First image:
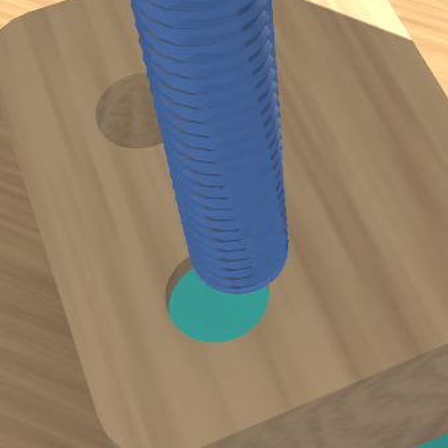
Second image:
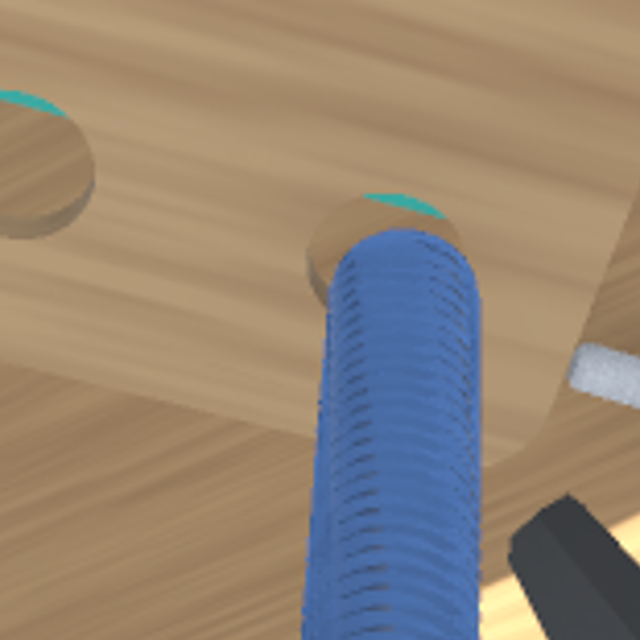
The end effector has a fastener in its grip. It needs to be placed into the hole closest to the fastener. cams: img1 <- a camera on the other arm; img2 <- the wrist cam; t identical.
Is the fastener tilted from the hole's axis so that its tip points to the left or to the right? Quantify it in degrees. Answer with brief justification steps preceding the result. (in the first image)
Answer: Tip at [239, 251]
30 mm back along its center line: [216, 96]
If it were straight, that would be at [214, 102]
The difference has a component of 3.4 px to the right
At about 10.57 px/mm, that's 3.4 / 10.57 = 0.3 mm
Its rear end leans asin(0.3 / 30) = 1° that way, so its tip points to the left
So: 1° left
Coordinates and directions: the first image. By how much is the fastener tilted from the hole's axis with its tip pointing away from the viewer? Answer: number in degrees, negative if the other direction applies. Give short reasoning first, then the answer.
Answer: If it were straight, the fastener would be seen about 28° from end-on
It's seen about 29° from end-on
Its rear end leans 29 - 28 = 1° away from the viewer, so its tip points toward the viewer
So: -1
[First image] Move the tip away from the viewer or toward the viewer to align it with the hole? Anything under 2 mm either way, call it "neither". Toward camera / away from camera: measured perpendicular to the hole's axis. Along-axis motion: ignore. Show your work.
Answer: The first image: tip at [239, 251], hole at [217, 293]
The second image: tip at [404, 293], hole at [386, 264]
Let g be the gap along the axis, d the offset away from the first image's camera, and s the offset to the right in the first image
s ≈ 3.6 mm
In the first image it looks 4.2 mm out along the axis: 0.44 g + 0.9 d - 0.03 s = 4.2
In the second image it looks 2.1 mm out along the axis: 0.52 g - 0.37 d - 0.77 s = 2.1
Solving: g = 9.5 mm, d = 0.2 mm
So: neither
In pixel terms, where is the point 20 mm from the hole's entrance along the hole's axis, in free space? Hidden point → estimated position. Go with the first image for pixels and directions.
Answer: [199, 213]
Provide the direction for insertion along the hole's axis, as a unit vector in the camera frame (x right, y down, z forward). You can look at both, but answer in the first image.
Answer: [0.03, 0.57, 0.82]
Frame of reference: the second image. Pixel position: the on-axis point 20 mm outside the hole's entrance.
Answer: [383, 405]
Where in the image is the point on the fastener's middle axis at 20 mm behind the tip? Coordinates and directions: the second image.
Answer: [398, 438]
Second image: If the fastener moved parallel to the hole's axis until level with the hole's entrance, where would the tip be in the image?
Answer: [405, 229]
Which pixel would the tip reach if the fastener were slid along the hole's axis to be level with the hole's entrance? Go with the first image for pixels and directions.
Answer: [245, 286]
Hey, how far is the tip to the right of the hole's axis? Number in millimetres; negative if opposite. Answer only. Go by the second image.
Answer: +1.5
